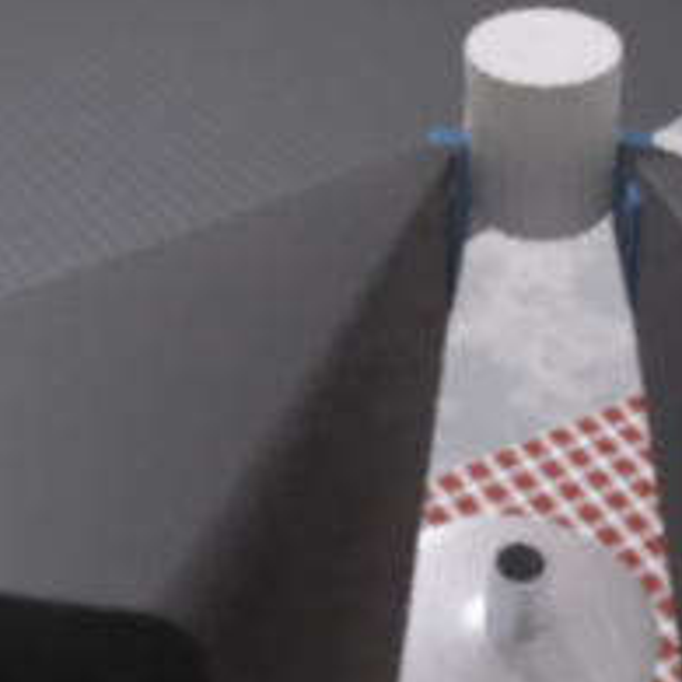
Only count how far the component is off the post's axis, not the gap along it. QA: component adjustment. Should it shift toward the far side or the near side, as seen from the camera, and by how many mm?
Far side, 5 mm

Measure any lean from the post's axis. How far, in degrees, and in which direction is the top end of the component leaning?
5° to the left

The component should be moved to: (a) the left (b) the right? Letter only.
b

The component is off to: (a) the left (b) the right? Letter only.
a

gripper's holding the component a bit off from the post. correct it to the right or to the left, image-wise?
to the right
